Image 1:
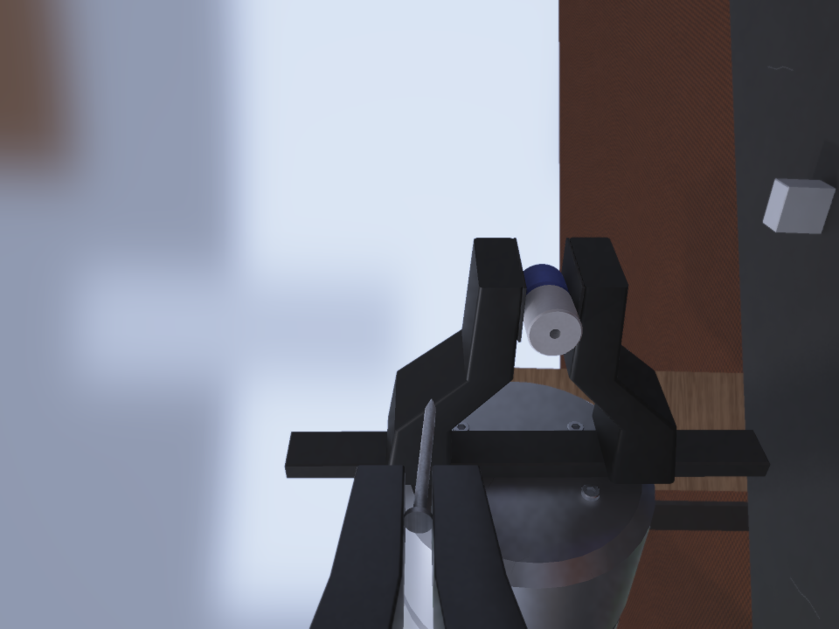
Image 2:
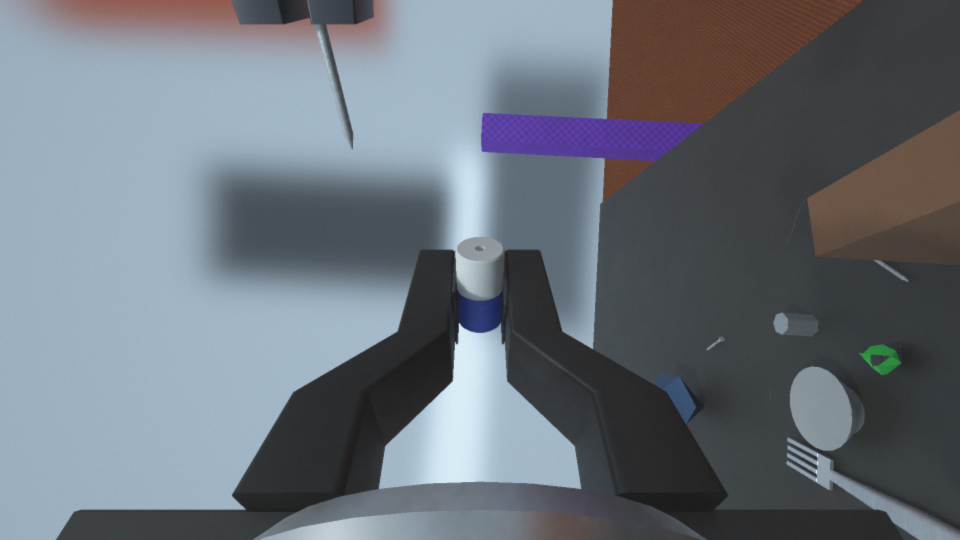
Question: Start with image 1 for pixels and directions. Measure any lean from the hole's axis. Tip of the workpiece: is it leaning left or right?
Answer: Right.
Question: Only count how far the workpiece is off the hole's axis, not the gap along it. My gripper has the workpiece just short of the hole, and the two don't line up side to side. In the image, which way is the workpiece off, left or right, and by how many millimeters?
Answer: Left, 26 mm
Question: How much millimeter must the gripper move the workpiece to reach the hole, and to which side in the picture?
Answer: 26 mm to the right
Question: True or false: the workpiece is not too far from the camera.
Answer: True
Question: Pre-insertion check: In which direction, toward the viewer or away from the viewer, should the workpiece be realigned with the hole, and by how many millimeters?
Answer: Away from the viewer, 6 mm
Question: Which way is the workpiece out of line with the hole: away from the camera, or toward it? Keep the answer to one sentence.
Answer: It is out of line toward the camera.
